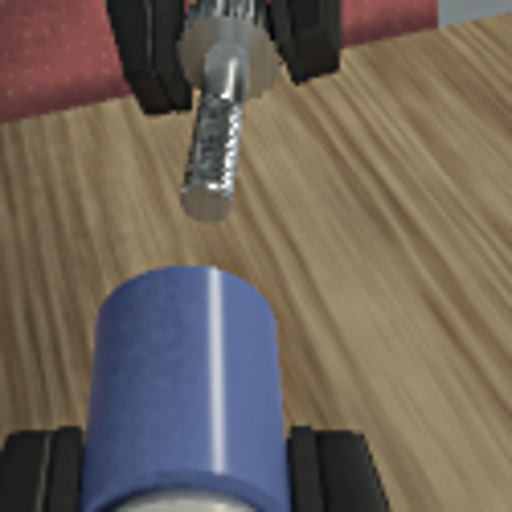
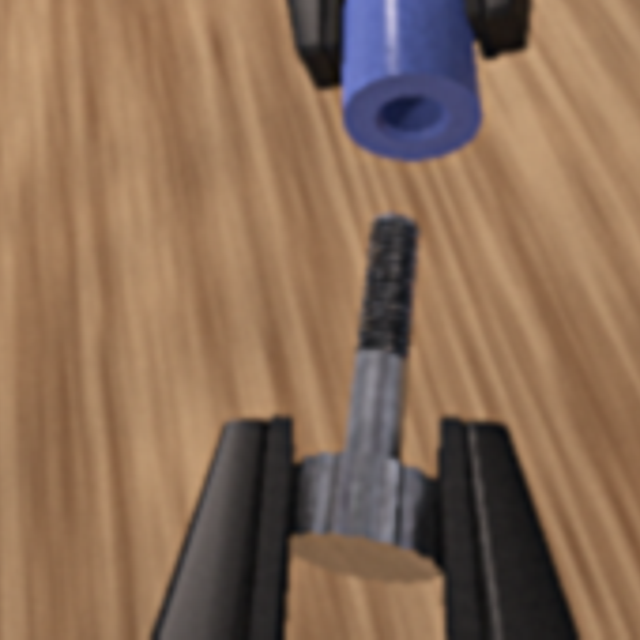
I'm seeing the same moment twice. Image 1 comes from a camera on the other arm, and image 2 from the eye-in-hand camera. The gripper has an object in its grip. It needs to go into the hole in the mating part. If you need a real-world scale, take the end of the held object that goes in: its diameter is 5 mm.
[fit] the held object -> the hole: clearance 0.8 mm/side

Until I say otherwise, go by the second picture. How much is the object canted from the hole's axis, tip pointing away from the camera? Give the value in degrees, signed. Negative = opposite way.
-5
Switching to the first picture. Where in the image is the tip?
(205, 204)
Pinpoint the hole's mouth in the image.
(185, 331)
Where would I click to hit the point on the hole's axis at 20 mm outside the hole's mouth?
(185, 136)
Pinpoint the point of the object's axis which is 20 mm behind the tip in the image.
(228, 57)
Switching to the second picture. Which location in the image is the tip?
(396, 225)
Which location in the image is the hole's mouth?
(412, 119)
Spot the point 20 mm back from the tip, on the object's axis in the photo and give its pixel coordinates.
(369, 486)
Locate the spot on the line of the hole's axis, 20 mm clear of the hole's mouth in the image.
(421, 322)
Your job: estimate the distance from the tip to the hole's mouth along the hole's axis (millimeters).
11.5 mm
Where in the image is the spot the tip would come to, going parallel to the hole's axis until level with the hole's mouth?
(393, 118)
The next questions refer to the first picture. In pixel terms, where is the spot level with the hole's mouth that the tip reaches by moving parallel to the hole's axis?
(208, 325)
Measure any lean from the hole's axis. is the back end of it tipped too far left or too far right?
right
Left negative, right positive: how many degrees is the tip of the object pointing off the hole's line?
-9°
